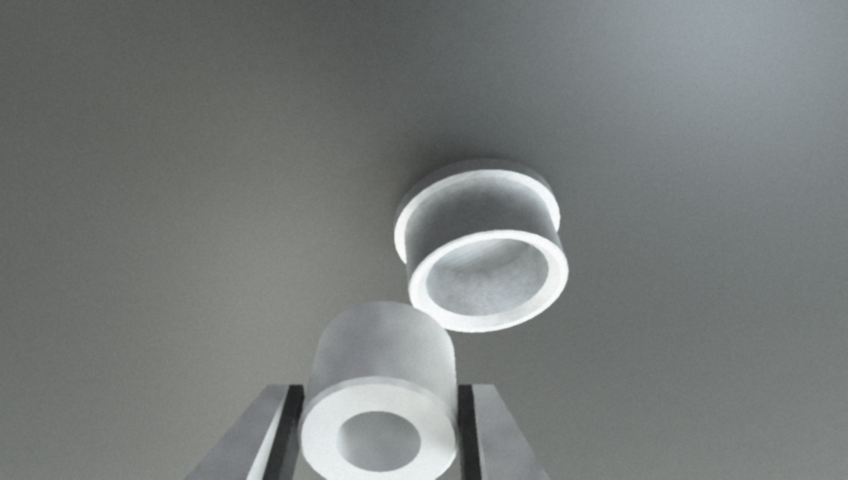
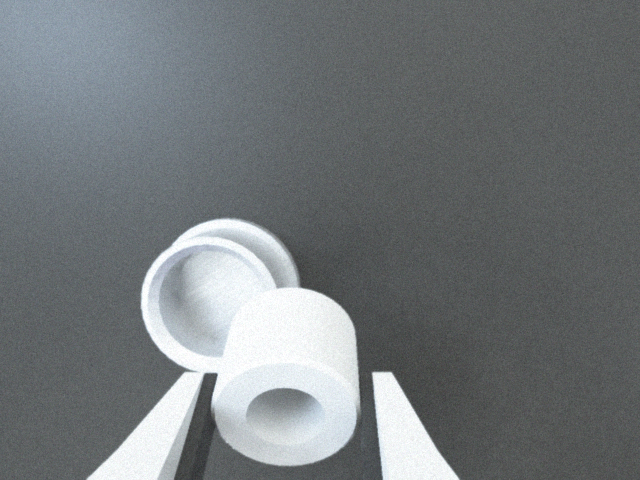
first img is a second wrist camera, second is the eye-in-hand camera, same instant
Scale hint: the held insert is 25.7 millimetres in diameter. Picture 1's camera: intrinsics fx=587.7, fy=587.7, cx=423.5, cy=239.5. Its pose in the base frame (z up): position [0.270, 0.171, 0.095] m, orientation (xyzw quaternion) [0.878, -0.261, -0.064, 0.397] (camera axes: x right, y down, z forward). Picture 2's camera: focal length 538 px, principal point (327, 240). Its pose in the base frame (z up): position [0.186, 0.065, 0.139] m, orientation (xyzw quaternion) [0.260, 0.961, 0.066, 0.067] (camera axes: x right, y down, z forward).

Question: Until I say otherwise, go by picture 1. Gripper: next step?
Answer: Tilt the held insert's back end 3 degrees right and 19 degrees away from the camera, pivoting on its leading end. Shift the held insert 22.2 mm right and 3.8 mm away from the camera. Then push it straight in.
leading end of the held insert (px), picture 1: (385, 357)
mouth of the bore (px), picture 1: (488, 287)
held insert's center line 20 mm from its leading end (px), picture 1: (378, 440)
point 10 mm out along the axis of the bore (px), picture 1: (497, 326)
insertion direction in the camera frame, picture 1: [-0.09, -0.73, 0.68]
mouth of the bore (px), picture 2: (209, 307)
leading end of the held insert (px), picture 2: (292, 340)
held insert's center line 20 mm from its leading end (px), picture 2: (285, 415)
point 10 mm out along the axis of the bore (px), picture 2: (195, 320)
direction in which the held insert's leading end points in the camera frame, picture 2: [0.00, -0.47, 0.88]
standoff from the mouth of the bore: 16.1 mm
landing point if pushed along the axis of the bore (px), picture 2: (303, 316)
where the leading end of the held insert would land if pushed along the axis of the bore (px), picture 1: (381, 290)
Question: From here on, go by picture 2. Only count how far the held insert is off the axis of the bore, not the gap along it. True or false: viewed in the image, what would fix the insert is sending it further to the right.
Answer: False
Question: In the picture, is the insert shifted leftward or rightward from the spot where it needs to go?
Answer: It's shifted rightward.
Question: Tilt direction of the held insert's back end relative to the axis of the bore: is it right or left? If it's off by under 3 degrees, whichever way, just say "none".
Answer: right
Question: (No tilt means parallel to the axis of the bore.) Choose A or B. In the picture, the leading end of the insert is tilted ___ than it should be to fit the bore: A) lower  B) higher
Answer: B
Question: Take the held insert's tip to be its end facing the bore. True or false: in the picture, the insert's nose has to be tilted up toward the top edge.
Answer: False
